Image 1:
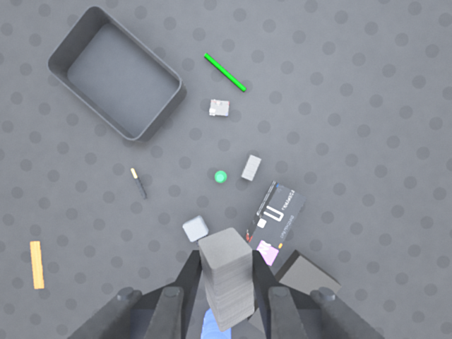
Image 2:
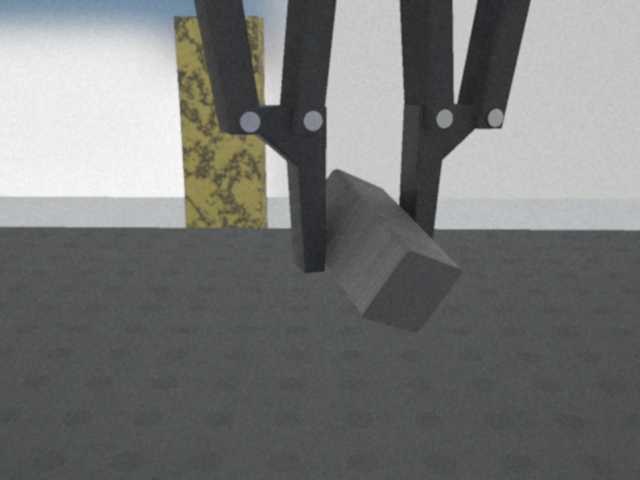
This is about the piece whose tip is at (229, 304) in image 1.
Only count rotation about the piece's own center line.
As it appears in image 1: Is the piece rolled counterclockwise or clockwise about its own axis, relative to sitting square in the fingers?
Counterclockwise
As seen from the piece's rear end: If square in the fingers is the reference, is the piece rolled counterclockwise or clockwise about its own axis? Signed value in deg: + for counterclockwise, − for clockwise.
26
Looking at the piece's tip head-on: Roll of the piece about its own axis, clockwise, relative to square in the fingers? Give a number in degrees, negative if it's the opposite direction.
26
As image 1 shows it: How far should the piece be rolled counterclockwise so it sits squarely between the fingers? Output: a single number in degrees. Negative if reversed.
-26
